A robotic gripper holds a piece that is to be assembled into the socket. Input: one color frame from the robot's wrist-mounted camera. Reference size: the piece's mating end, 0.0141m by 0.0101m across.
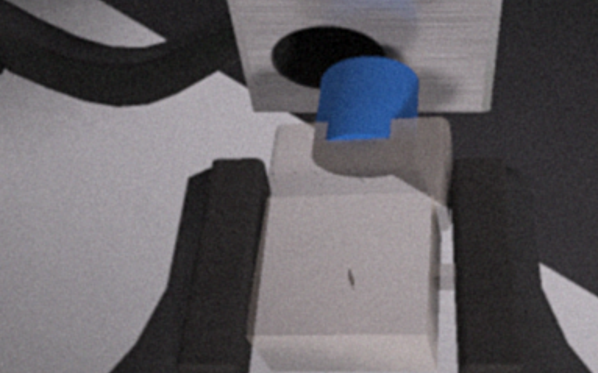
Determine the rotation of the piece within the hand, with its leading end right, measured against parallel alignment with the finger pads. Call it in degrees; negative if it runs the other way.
3
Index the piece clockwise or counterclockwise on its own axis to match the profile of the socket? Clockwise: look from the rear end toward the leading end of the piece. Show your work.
Across its leading end, its midline runs from (325, 82) to (416, 77)
Matched to the socket, that would run from (324, 78) to (416, 81)
So it's rolled about 7° counterclockwise
Final answer: Clockwise
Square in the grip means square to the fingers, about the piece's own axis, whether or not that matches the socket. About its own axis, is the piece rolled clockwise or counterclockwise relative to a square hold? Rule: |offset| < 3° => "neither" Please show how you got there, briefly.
Across its leading end, its midline runs from (325, 82) to (416, 77)
Square in the fingers, that would run from (324, 78) to (416, 81)
So it's rolled about 8° counterclockwise
Final answer: Counterclockwise
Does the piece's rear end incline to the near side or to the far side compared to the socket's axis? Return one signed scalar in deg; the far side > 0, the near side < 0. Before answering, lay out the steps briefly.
Leading end at (370, 79)
30 mm back along its center line: (352, 266)
If it were straight, that would be at (364, 258)
The difference has a component of 9.7 px to the far side
At about 4.35 px/mm, that's 9.7 / 4.35 = 2.2 mm
Its rear end leans asin(2.2 / 30) = 4° that way, so its leading end points to the near side
Final answer: 4
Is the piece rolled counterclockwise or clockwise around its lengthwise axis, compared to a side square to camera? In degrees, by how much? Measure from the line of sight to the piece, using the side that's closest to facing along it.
14° counterclockwise
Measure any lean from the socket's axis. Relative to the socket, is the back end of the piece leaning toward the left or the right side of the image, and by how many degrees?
Toward the left side, 2 degrees
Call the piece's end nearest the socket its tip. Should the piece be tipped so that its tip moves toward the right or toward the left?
Its tip should move toward the left.
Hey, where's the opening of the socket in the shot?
(328, 59)
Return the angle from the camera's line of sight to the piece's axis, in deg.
50
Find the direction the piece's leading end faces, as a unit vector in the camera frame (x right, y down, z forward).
[0.05, -0.85, 0.53]
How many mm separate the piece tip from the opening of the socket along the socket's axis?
4.3 mm
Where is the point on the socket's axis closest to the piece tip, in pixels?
(327, 80)
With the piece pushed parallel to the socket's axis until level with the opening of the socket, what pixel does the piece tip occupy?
(371, 58)
